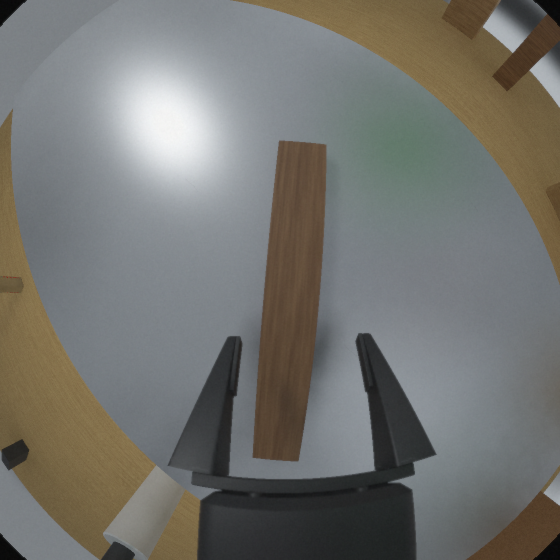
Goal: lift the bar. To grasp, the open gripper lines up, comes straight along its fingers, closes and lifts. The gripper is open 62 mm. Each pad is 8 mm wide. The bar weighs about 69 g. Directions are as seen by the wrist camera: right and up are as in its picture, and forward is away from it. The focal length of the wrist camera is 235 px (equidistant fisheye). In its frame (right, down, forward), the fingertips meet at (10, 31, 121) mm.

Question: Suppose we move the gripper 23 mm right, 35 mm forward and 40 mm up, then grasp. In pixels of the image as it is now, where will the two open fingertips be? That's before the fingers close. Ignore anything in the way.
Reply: (283, 268) and (371, 267)

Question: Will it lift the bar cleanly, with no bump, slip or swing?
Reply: No.

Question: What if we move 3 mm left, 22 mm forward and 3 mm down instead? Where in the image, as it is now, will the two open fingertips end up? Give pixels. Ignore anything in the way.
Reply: (242, 336) and (340, 334)

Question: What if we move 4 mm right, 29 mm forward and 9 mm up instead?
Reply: (254, 315) and (348, 313)

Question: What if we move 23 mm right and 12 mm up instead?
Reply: (285, 317) and (395, 313)

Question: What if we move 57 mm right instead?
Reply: (347, 338) and (439, 329)

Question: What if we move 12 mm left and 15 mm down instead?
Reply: (220, 364) and (333, 364)

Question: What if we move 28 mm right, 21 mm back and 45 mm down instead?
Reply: (295, 433) and (408, 420)

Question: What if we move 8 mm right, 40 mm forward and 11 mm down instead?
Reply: (262, 340) and (348, 338)
